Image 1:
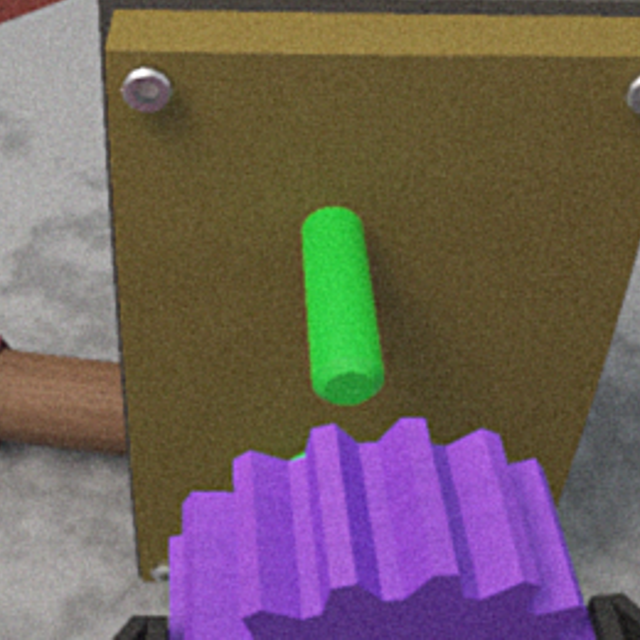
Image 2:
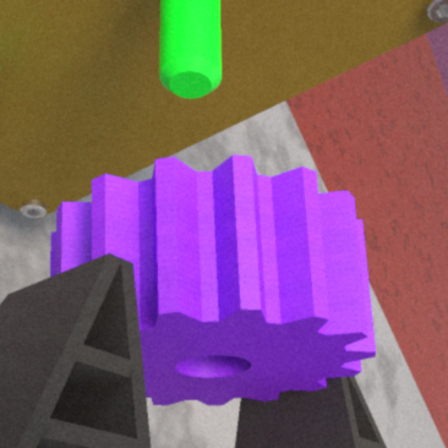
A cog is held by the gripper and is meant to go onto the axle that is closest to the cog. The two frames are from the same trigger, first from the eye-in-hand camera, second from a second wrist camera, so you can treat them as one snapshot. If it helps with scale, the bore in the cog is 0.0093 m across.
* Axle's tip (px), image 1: (349, 388)
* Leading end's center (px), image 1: (364, 541)
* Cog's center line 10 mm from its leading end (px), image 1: (376, 622)
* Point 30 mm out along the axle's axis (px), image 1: (369, 596)
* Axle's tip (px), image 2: (190, 85)
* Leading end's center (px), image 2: (207, 236)
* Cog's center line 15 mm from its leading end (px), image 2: (212, 348)
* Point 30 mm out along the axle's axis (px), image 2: (191, 279)
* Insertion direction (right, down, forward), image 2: [-0.02, -0.94, 0.33]
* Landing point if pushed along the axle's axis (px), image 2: (205, 74)
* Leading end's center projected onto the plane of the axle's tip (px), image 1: (347, 370)
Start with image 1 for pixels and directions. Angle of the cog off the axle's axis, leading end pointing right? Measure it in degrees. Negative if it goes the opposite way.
-2
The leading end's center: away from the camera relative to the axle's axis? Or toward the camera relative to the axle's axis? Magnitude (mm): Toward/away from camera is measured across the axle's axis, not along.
Toward, 3.2 mm
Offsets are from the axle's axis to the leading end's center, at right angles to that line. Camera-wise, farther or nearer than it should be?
Nearer
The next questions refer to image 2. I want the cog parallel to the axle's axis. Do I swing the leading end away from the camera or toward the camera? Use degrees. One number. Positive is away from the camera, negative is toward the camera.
2
